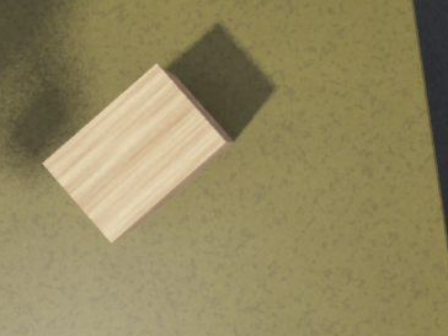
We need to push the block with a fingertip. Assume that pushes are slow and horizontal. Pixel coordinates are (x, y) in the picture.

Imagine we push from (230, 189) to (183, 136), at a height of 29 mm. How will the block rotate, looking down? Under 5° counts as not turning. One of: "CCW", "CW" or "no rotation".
CCW
